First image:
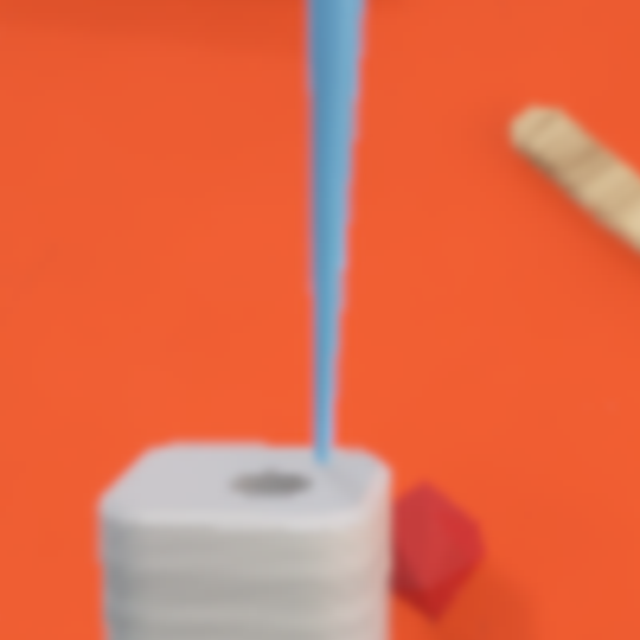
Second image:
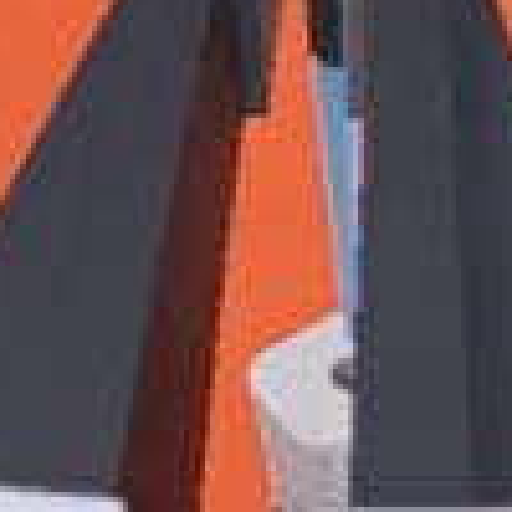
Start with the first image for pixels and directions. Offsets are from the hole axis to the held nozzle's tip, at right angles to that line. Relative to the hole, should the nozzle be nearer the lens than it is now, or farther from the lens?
Nearer
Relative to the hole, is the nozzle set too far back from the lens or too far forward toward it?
Too far back from the lens, 3.9 mm.
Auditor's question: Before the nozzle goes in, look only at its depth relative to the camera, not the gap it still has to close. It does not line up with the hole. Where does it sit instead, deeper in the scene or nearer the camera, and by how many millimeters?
Deeper in the scene, 3.9 mm
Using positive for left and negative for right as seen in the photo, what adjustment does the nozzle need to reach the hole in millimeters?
+3.7 mm
